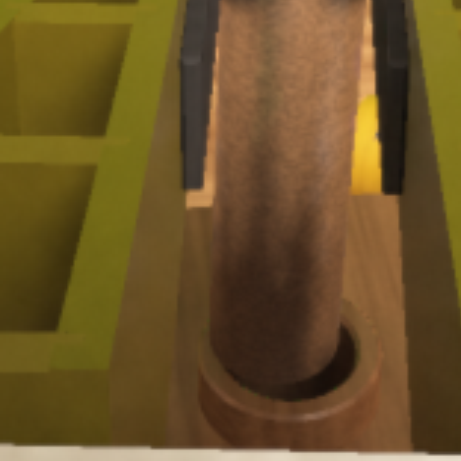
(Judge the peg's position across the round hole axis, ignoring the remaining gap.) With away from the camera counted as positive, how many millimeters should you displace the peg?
1.0 mm
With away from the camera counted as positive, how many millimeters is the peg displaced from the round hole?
-1.0 mm
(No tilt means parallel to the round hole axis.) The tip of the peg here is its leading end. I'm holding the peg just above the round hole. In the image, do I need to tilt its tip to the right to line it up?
Yes
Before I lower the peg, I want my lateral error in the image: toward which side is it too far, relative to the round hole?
The left.
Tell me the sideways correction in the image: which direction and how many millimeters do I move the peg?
Right, 1.6 mm
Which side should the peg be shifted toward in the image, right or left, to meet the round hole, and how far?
Right, 1.6 mm
